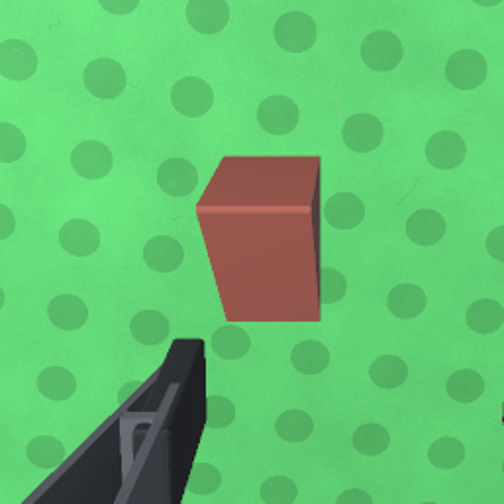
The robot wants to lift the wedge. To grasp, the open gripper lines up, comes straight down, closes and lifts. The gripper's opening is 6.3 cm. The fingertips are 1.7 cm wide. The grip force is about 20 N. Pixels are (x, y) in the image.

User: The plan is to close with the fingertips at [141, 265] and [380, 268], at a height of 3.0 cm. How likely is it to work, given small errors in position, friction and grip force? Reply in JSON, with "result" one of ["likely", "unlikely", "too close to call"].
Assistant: {"result": "too close to call"}
